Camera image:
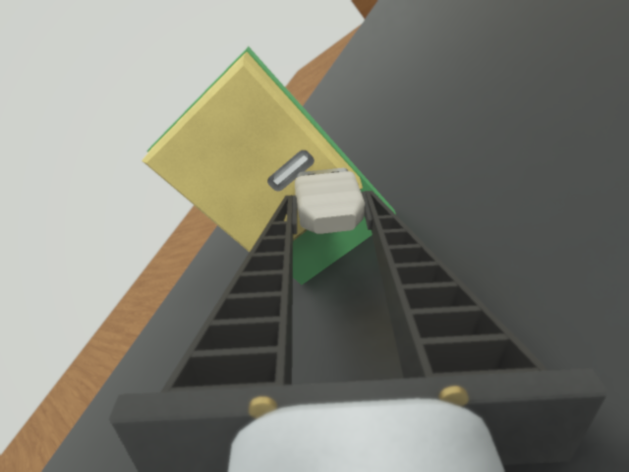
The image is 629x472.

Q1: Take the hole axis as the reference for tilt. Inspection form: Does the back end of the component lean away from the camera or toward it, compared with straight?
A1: The back end leans 8° away from the camera.

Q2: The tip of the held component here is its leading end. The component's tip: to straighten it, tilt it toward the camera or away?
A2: Away, by 8°.

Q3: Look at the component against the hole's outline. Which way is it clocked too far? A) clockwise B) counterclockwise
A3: A

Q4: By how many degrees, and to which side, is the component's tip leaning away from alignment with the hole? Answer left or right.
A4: 5 degrees, left

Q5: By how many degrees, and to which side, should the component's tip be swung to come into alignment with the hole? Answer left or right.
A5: 5 degrees, right

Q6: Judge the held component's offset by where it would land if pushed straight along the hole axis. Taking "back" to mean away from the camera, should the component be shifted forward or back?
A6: forward

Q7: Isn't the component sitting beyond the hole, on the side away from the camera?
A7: Yes

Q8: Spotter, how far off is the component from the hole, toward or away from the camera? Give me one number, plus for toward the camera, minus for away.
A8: -2.4 mm

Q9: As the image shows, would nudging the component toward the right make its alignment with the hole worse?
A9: Yes
